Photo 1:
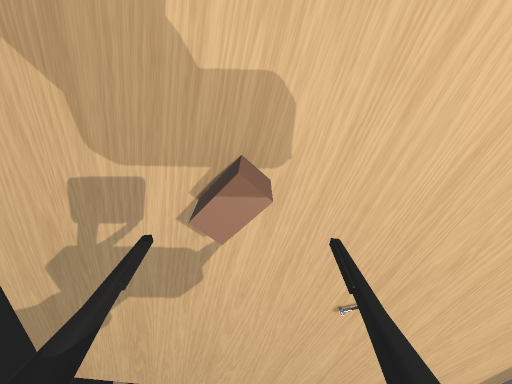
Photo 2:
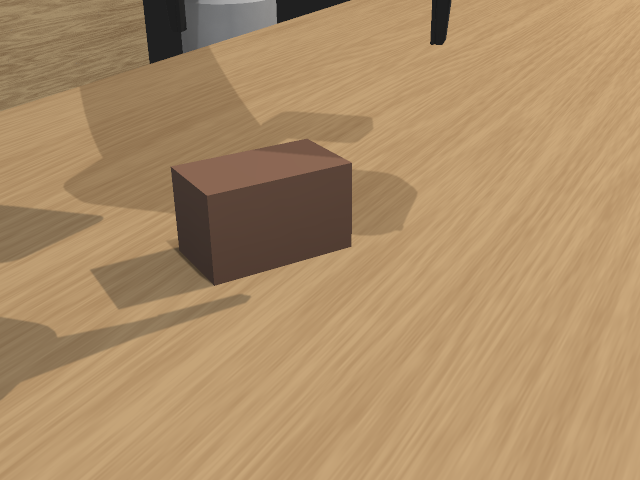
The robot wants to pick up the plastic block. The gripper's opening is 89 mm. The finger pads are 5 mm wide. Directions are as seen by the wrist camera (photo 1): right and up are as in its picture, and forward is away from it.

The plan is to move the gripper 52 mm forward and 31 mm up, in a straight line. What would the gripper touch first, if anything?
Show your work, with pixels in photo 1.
Path of the gripper's tip: (241, 239) to (246, 182)
Height above the table: 76 mm to 15 mm
Nothing is in the way.
Answer: Nothing
